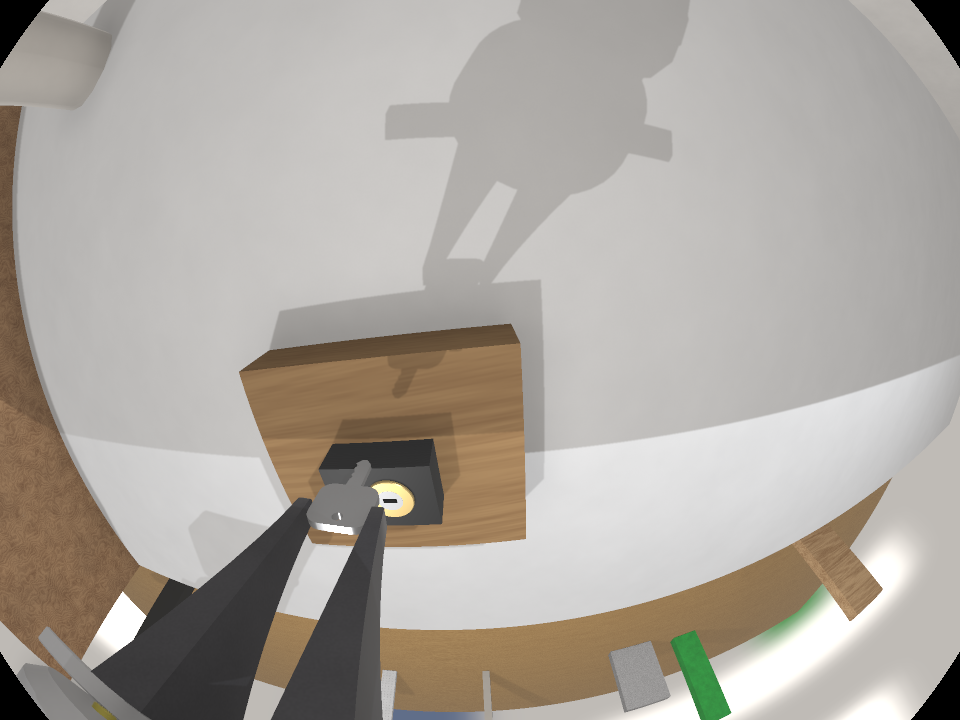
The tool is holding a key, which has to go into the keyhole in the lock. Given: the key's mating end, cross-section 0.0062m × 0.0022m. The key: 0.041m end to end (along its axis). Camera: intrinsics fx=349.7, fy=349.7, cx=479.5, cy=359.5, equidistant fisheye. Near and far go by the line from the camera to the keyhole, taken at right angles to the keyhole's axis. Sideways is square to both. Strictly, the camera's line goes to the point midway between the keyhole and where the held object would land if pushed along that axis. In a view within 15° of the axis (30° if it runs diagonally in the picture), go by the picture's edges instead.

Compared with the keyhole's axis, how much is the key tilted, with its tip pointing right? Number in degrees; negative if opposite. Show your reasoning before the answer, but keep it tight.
Tip at (365, 462)
30 mm back along its center line: (344, 507)
If it were straight, that would be at (346, 512)
The difference has a component of 3.9 px left
At about 2.86 px/mm, that's 3.9 / 2.86 = 1.4 mm
Its rear end leans asin(1.4 / 30) = 3° that way, so its tip points right
Final answer: 3
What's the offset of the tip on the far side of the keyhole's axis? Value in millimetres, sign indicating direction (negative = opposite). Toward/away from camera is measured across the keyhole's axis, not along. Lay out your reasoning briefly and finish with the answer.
Tip at (365, 462), keyhole at (390, 500)
Gap along the axis ≈ 3.4 mm
Pushed straight in, it lands at (367, 457)
Its miss has a component of 33.9 px closer to the camera
Scale that way ≈ 1.62 px/mm
Offset = 33.9 / 1.62 = 20.9 mm
Final answer: -20.9
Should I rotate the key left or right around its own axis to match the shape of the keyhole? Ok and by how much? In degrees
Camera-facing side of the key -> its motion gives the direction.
Left, 7°
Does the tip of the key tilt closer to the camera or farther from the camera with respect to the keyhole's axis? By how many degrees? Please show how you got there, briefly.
If it were straight, the key would be seen about 41° from end-on
It's seen about 37° from end-on
Its rear end leans 41 - 37 = 4° closer to the camera, so its tip points farther from the camera
Final answer: Farther, 4°
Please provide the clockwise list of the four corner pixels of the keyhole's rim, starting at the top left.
(382, 498), (396, 498), (397, 502), (383, 503)
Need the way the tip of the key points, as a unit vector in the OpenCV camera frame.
[-0.02, -0.28, 0.96]
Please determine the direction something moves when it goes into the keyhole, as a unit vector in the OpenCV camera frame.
[-0.04, -0.35, 0.94]
